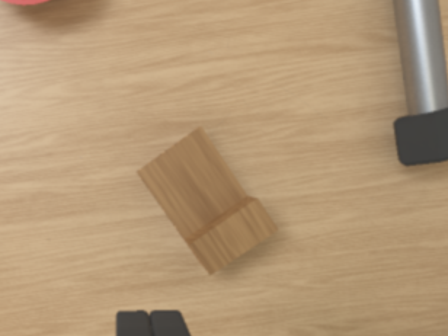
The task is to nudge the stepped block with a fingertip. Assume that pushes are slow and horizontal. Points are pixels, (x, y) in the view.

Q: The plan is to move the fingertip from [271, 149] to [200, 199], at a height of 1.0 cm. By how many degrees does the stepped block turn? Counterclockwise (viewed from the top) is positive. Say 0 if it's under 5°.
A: 28
